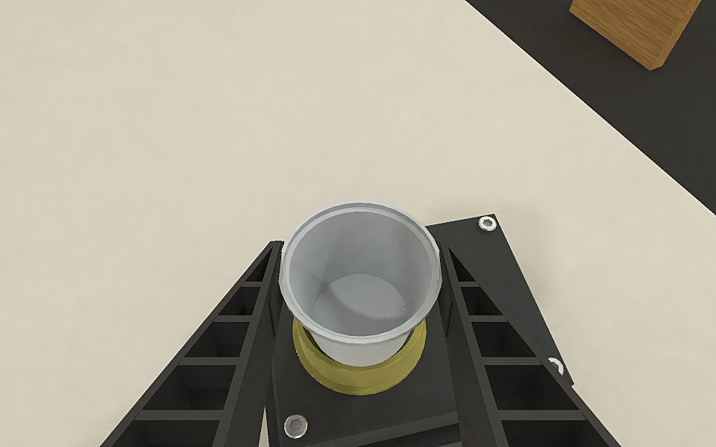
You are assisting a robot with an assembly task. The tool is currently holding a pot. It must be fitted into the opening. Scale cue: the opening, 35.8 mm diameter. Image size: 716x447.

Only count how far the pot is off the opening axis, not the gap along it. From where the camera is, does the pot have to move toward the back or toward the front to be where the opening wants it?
back

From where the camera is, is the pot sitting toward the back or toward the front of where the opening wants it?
front

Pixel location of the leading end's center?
[360, 316]

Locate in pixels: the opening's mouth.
[359, 307]

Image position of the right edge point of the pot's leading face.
[410, 316]

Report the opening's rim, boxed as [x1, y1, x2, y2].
[300, 257, 417, 365]

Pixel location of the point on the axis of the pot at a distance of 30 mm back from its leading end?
[360, 266]

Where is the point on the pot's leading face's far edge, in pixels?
[360, 272]

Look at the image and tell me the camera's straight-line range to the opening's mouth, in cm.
15.1 cm

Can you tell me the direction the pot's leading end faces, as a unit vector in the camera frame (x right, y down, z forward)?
[0.00, 0.58, 0.81]

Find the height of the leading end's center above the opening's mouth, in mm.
0 mm

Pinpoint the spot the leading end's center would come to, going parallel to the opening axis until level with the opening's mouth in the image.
[360, 317]

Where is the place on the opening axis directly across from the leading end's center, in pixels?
[359, 307]
